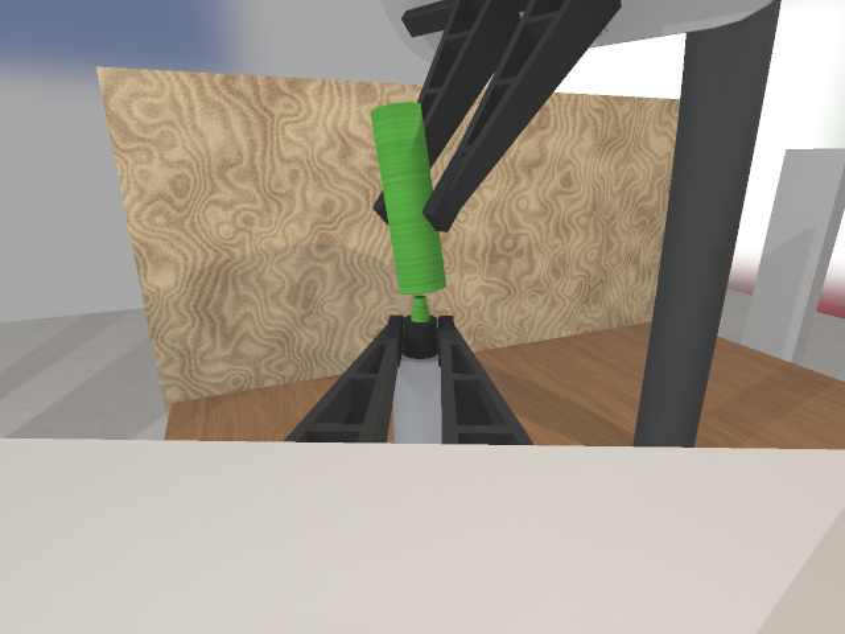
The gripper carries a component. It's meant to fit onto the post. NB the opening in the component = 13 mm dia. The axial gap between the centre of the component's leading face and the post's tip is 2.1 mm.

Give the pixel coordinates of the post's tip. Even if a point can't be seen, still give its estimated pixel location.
(420, 296)
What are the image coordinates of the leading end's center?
(423, 289)
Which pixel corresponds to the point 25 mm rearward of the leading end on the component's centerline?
(411, 211)
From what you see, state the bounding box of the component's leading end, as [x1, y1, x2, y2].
[400, 284, 446, 294]
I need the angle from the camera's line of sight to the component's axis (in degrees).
81°
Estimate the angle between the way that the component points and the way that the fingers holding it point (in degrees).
45°
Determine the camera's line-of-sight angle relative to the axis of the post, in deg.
74°
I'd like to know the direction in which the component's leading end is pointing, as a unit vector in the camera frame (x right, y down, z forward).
[0.15, 0.96, 0.22]
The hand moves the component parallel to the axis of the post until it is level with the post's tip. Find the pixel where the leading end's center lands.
(423, 295)
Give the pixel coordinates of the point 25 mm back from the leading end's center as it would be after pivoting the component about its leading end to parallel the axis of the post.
(423, 210)
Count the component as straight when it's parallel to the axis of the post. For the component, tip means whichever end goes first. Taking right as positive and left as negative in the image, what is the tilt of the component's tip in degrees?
8°
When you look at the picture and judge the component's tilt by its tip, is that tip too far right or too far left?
The tip is too far right.
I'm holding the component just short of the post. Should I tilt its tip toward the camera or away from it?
Away from the camera.
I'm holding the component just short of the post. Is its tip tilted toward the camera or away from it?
Toward the camera.
